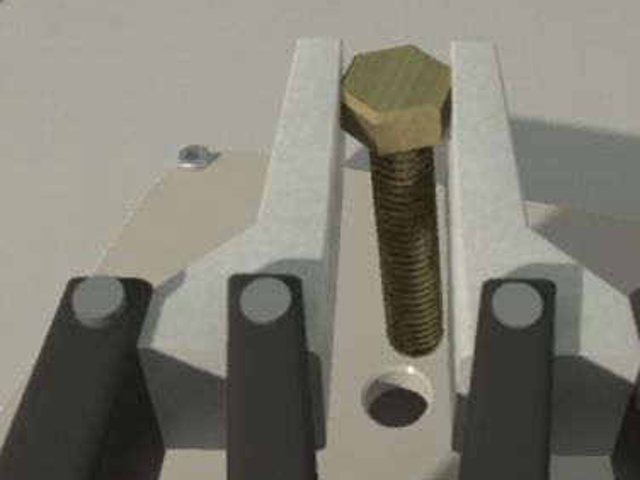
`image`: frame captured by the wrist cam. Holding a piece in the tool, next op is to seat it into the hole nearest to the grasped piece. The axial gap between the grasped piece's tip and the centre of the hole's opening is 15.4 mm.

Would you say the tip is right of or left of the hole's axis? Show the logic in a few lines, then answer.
Tip at (415, 335), hole at (397, 395)
Gap along the axis ≈ 15.4 mm
Pushed straight in, it lands at (421, 402)
Its miss has a component of 23.3 px right
Scale that way ≈ 6.83 px/mm
Offset = 23.3 / 6.83 = 3.4 mm
Answer: Right
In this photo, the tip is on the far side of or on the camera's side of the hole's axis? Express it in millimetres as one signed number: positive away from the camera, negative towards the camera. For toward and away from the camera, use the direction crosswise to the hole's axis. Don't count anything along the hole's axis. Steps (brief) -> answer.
Tip at (415, 335), hole at (397, 395)
Gap along the axis ≈ 15.4 mm
Pushed straight in, it lands at (421, 402)
Its miss has a component of 8.6 px towards the camera
Scale that way ≈ 5.98 px/mm
Offset = 8.6 / 5.98 = 1.4 mm
Answer: -1.4
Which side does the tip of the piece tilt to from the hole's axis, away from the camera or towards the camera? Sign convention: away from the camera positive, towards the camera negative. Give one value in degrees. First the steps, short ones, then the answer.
If it were straight, the piece would be seen about 37° from end-on
It's seen about 37° from end-on
Its top leans 37 - 37 = 0°
Answer: 0
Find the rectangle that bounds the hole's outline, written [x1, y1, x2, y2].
[364, 368, 429, 424]
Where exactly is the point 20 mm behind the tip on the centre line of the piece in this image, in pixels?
(407, 236)
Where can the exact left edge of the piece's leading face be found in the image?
(388, 338)
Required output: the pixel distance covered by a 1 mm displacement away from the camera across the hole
5.9
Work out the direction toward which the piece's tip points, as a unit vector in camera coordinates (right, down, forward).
[0.05, 0.81, 0.59]
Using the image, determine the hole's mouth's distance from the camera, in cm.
17.1 cm
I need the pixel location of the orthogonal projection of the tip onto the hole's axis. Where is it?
(390, 329)
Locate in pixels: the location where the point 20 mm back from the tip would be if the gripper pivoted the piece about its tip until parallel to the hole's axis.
(407, 236)
